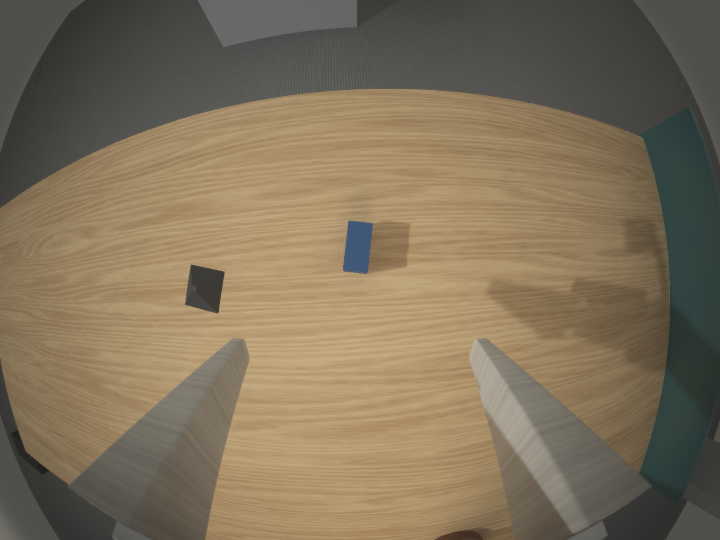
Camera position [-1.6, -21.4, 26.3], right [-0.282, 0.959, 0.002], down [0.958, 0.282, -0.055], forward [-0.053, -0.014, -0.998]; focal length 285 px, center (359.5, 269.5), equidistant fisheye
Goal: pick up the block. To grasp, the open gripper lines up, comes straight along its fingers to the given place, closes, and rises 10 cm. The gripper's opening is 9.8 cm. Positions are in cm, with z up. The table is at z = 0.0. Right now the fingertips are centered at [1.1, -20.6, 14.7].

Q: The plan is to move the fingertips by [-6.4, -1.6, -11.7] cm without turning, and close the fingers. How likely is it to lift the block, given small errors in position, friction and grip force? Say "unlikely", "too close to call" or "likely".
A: likely
